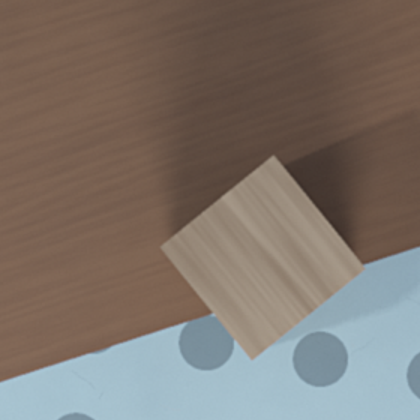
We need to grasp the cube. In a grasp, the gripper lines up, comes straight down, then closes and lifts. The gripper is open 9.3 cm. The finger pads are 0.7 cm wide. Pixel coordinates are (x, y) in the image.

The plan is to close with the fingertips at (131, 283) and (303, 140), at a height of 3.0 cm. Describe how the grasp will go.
It's held firmly, and lifts cleanly.
